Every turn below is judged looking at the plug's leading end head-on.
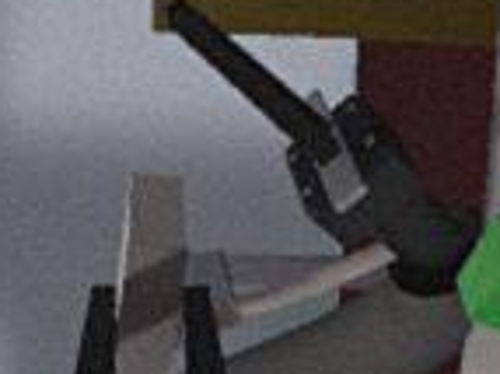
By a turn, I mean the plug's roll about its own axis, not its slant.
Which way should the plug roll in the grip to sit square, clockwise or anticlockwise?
Clockwise

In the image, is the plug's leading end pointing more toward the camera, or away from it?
Away

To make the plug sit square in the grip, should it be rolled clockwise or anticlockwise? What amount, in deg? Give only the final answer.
6° clockwise
